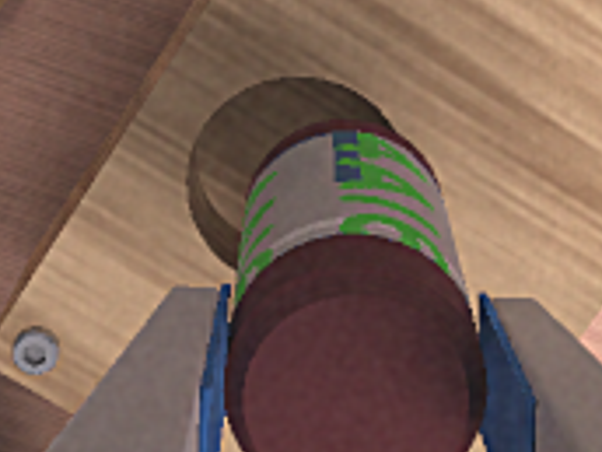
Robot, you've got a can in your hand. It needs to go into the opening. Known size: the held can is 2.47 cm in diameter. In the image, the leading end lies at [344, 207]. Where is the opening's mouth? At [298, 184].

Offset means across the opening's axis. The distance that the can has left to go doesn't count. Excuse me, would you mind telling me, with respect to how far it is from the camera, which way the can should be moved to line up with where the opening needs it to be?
Nearer the camera
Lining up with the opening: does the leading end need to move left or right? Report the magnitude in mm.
left, 5.7 mm
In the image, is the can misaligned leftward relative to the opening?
No
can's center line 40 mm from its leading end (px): [354, 375]
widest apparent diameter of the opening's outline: 224 px
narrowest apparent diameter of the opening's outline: 212 px
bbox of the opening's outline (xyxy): [186, 76, 410, 289]
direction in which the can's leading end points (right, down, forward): [0.01, -0.16, 0.99]
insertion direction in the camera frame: [0.01, -0.16, 0.99]
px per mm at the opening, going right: 7.9
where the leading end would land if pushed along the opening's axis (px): [344, 206]
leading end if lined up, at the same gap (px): [298, 185]
